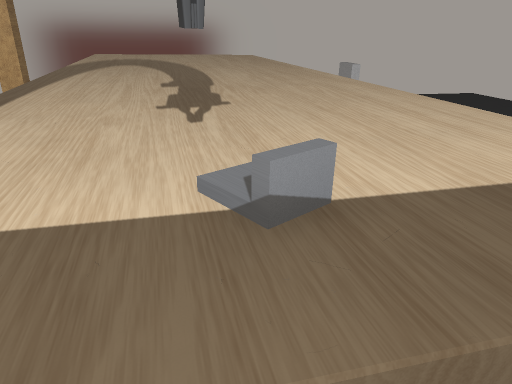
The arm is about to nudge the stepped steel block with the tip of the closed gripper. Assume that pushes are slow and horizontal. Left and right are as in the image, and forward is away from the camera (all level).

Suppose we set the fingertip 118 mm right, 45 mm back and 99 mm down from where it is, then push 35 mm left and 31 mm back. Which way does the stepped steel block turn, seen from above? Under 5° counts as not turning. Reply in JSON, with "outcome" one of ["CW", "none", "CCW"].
{"outcome": "CW"}
